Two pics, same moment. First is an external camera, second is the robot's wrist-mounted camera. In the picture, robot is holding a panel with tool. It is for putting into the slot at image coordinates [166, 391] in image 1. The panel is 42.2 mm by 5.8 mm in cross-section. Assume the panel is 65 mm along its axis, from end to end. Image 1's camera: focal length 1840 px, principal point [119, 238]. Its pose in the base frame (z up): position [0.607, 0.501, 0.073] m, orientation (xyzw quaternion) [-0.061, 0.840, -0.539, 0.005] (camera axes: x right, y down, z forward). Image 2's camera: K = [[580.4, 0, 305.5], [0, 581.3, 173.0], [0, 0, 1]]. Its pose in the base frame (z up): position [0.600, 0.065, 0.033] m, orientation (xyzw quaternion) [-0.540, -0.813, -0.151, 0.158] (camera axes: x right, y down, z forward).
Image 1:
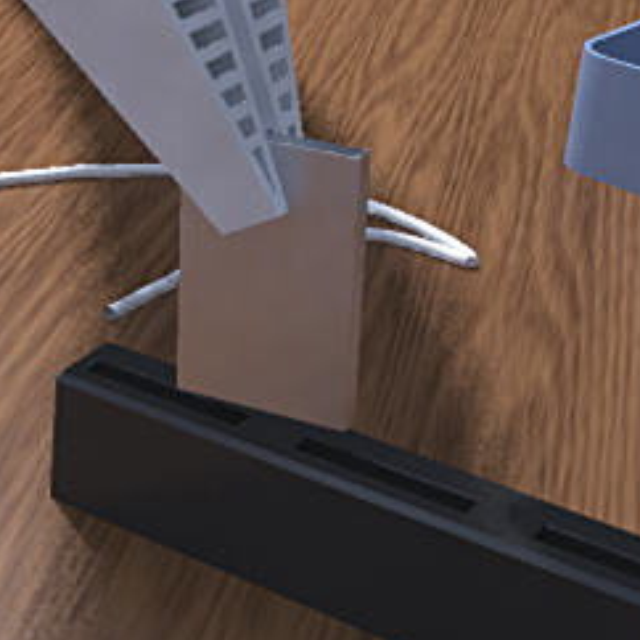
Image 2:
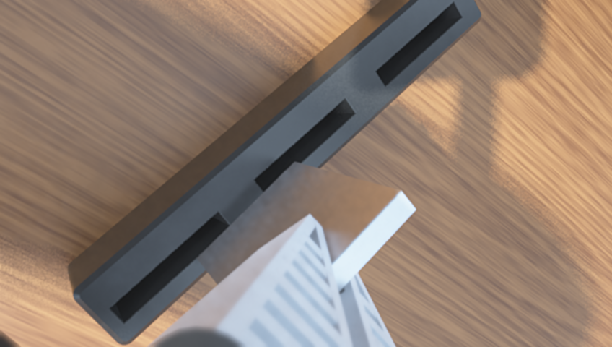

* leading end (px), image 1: [264, 404]
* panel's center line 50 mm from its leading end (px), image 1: [272, 201]
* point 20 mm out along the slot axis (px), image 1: [171, 317]
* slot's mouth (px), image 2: [172, 265]
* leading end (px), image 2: [252, 215]
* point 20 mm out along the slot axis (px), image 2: [187, 281]
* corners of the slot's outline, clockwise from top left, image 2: [109, 308], [218, 211], [230, 226], [124, 323]
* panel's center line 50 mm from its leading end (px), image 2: [314, 254]
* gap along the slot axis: 7.8 mm
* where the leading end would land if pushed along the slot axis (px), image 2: [244, 212]
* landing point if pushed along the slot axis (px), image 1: [260, 434]
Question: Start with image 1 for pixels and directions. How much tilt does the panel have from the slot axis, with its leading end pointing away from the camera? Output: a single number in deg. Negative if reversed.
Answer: -2
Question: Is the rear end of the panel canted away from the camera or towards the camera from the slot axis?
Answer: away
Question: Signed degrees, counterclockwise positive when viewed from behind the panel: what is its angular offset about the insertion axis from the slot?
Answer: +4
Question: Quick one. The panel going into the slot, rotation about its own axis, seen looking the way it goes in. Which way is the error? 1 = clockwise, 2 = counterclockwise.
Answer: 2
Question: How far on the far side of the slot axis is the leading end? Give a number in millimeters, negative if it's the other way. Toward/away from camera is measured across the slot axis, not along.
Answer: -15.6
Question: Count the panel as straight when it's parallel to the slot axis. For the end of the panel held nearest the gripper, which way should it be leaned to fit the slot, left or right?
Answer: right
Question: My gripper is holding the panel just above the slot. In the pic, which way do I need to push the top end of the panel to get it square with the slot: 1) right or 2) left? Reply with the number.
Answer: 1
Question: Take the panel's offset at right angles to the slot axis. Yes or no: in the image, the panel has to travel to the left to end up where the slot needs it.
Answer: Yes
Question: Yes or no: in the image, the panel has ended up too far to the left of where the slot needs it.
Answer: No
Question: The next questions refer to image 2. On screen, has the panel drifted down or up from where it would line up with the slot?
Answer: Up
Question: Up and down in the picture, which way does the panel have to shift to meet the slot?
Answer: Down
